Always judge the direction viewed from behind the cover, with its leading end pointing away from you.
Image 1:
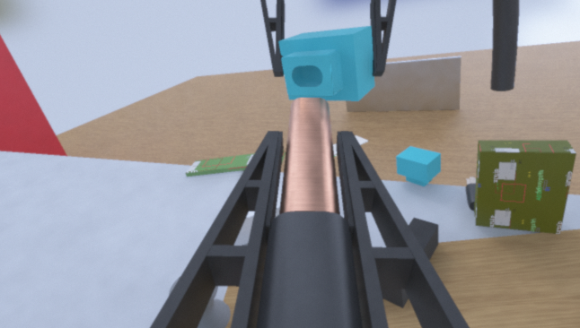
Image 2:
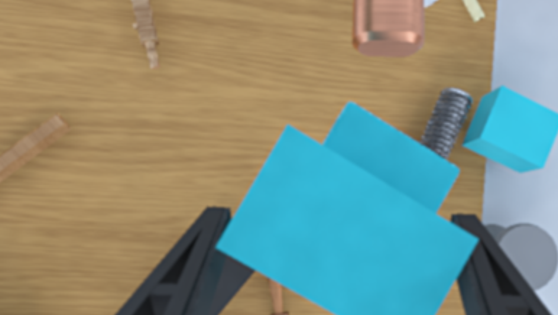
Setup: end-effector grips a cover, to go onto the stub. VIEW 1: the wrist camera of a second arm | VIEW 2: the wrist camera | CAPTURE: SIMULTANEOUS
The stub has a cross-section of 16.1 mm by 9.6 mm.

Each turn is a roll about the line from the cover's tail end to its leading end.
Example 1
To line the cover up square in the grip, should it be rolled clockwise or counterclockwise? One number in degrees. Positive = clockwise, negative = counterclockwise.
-9
